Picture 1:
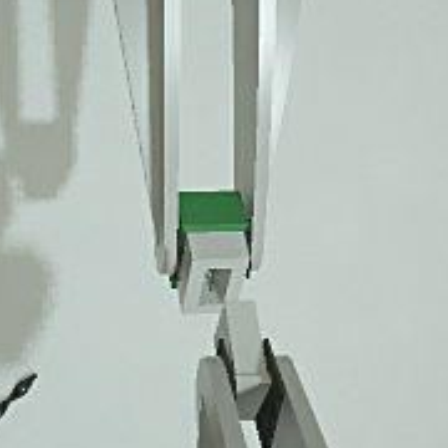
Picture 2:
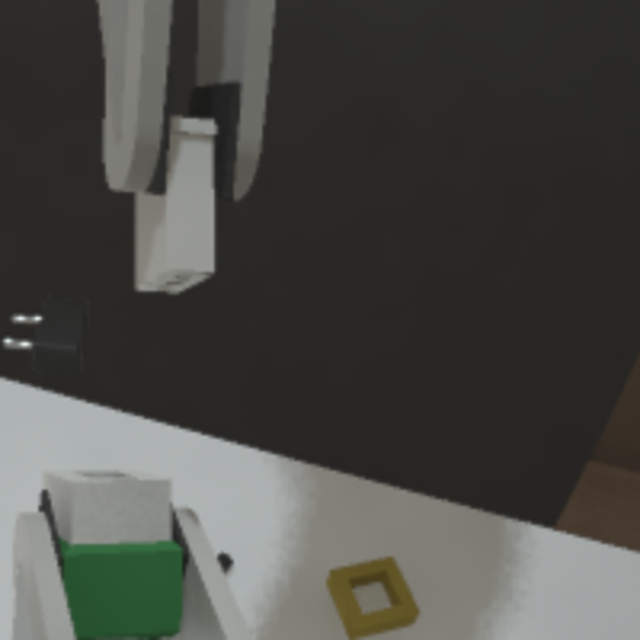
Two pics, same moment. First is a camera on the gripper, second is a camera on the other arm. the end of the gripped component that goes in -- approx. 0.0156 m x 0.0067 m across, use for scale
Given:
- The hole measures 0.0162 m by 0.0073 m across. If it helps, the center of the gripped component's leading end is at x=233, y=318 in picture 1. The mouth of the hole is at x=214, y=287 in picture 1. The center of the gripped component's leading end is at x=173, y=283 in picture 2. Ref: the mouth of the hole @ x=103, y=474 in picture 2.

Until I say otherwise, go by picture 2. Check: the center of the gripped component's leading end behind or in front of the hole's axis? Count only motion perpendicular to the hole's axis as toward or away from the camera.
In front
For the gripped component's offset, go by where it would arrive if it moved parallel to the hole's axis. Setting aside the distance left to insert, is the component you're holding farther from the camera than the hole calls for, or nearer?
Nearer
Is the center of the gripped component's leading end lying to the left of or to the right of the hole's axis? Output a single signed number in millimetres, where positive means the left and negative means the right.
-10.9
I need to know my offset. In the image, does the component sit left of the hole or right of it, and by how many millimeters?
Right of it, 10.9 mm
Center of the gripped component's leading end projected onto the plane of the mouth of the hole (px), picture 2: x=175, y=486
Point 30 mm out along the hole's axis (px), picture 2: x=101, y=291
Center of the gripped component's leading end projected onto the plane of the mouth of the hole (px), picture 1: x=212, y=225
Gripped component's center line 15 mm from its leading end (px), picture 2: x=172, y=179
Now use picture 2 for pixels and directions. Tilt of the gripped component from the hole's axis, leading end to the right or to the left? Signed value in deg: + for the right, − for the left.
-2
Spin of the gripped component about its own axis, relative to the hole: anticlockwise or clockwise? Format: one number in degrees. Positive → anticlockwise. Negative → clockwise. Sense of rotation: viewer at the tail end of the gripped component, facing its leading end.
0
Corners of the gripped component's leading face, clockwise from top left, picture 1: x=224, y=299, x=254, y=298, x=241, y=336, x=213, y=337
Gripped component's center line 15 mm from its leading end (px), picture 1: x=241, y=377
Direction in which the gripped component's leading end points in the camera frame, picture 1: [-0.04, -0.75, 0.66]
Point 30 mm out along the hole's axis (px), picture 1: x=233, y=381
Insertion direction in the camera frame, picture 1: [-0.08, -0.72, 0.69]
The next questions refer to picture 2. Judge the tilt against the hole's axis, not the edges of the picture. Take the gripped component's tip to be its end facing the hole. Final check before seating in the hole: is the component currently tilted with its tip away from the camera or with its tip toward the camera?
It is tilted with its tip 3° toward the camera.
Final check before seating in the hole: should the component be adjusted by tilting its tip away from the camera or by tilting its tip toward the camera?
It should be adjusted by tilting its tip 3° away from the camera.
